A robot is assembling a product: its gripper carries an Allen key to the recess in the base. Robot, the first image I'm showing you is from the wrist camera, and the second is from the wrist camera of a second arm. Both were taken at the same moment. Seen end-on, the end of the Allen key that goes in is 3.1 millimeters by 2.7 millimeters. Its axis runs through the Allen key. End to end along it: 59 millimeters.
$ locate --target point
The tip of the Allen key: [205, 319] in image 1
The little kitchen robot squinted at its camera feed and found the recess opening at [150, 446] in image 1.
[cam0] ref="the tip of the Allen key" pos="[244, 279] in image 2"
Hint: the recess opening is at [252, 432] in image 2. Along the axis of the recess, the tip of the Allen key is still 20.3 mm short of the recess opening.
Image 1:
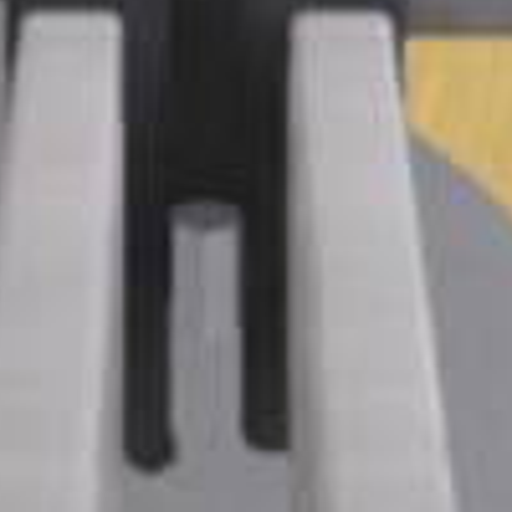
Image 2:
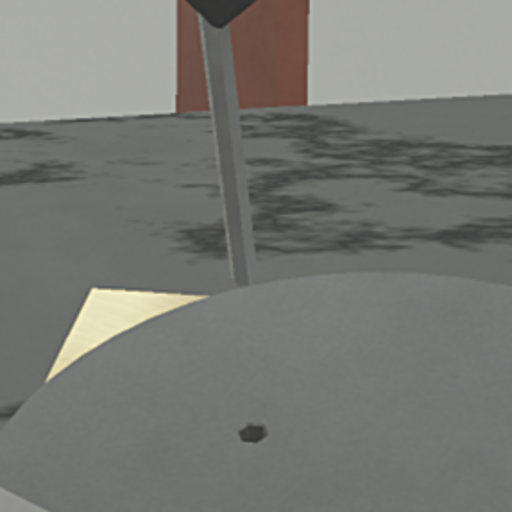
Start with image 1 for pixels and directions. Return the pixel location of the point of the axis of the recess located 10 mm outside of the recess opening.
[147, 384]

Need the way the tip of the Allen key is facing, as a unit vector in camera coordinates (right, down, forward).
[0.00, 0.57, 0.82]

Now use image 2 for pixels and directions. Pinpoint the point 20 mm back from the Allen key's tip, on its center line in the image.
[226, 130]

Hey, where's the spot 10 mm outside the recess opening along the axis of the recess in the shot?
[244, 367]

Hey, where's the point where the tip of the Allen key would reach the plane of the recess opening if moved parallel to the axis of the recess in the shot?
[261, 414]

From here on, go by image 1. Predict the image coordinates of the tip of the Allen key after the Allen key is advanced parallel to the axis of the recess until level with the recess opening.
[205, 451]

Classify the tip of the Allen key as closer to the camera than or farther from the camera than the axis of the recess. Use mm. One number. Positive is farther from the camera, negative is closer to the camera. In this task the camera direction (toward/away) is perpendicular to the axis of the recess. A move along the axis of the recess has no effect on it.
0
